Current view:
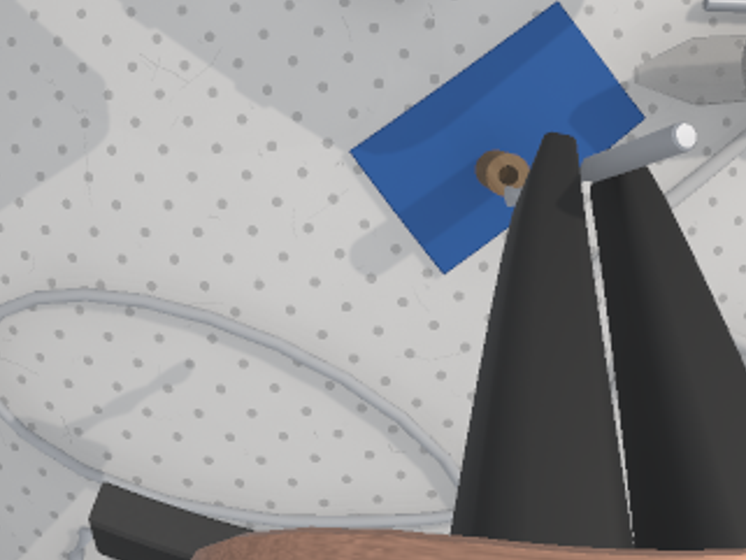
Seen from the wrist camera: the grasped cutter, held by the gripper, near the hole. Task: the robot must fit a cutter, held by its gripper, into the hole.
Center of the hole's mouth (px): [508, 175]
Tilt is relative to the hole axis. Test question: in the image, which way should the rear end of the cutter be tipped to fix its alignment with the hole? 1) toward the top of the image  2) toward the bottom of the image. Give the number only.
2
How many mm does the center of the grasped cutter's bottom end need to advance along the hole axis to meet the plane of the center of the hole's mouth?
Unclear from nearly end-on: about 25 to 48 mm. A side view would settle it.
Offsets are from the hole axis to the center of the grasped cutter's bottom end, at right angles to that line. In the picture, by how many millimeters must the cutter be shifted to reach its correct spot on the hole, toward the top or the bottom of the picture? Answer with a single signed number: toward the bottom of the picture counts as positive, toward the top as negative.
-2.7 mm
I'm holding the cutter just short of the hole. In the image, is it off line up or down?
down
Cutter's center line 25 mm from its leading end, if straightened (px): [529, 208]
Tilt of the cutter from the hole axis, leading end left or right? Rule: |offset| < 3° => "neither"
Left
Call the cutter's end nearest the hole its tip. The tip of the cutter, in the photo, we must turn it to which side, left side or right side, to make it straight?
right
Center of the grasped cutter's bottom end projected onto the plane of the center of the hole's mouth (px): [489, 184]
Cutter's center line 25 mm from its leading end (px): [559, 180]
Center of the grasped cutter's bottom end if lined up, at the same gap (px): [530, 185]
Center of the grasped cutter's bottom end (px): [508, 196]
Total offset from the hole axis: 6.1 mm
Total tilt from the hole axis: 21.1°
